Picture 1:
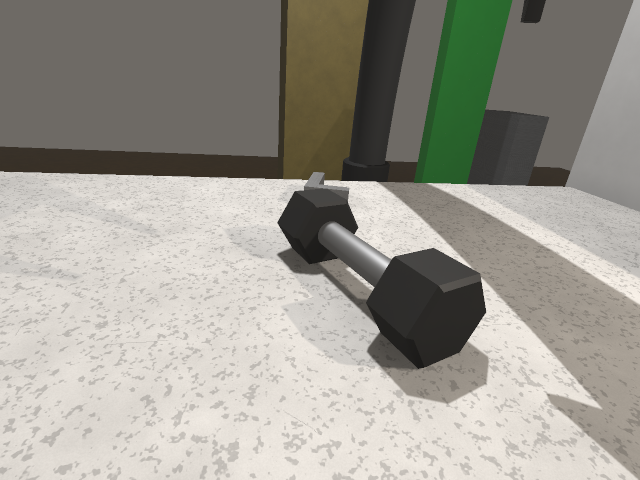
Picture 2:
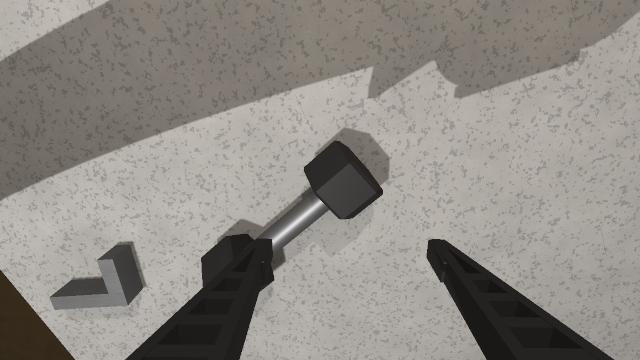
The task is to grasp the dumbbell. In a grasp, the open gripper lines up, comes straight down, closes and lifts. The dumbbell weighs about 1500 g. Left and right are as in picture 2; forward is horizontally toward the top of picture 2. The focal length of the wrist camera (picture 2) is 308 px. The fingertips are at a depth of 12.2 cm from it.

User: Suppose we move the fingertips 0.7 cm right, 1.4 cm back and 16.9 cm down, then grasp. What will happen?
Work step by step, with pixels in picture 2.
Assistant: Open fingertips: (310, 166) and (375, 166)
Their height above the table: 2.4 cm
Way in: a finger hits the dumbbell at (309, 176).
Answer: A finger hits the dumbbell on the way in.
